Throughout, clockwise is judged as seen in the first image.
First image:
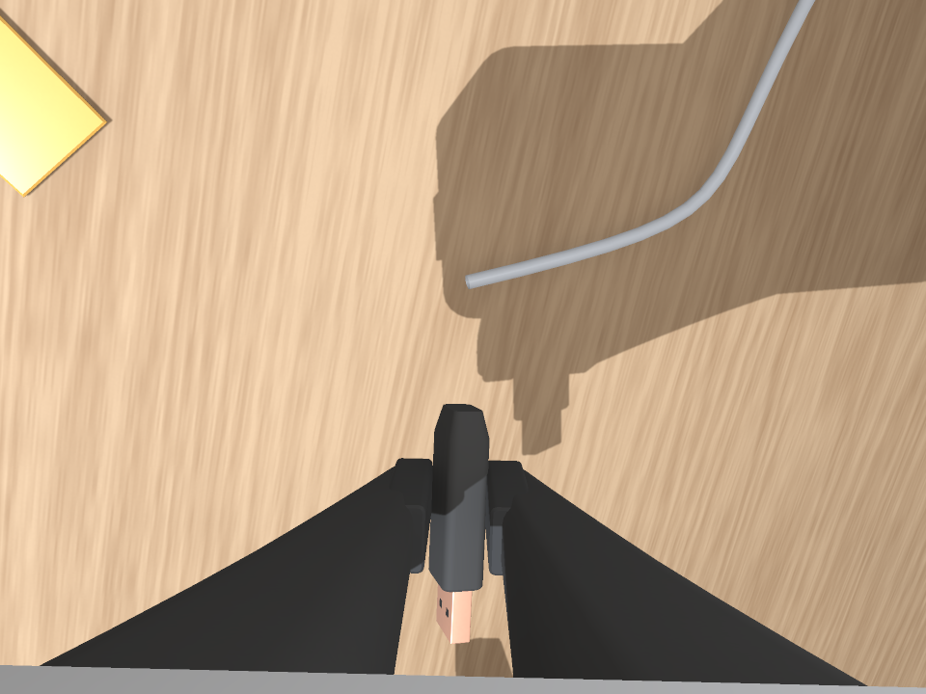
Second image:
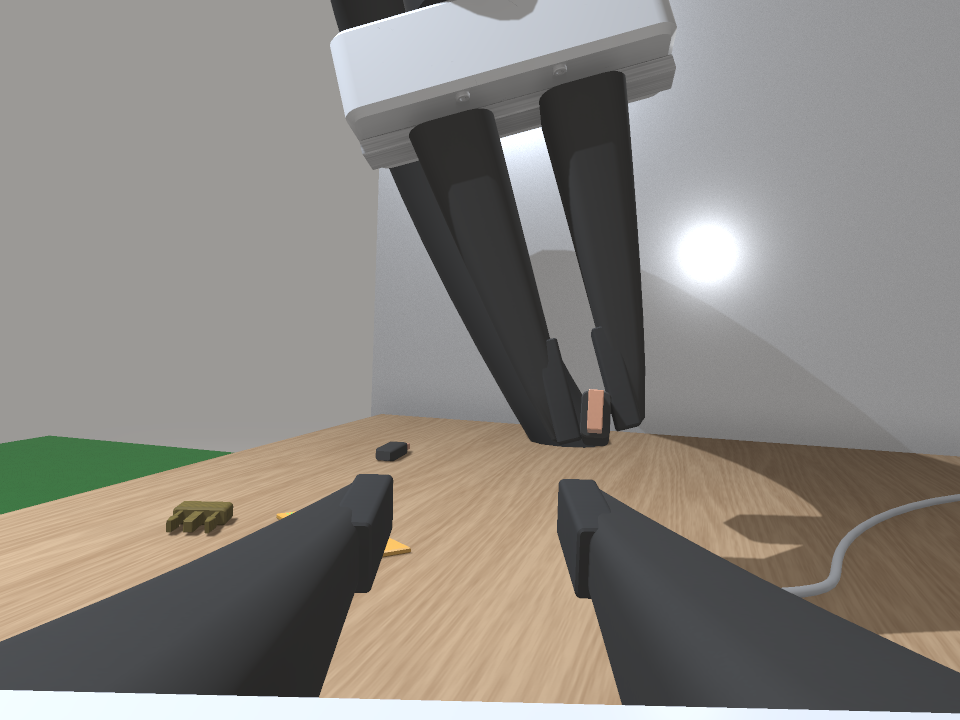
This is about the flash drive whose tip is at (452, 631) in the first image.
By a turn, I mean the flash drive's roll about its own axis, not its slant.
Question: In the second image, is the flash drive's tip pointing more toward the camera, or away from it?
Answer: toward
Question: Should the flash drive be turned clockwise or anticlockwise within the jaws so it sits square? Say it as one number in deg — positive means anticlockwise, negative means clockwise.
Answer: -17
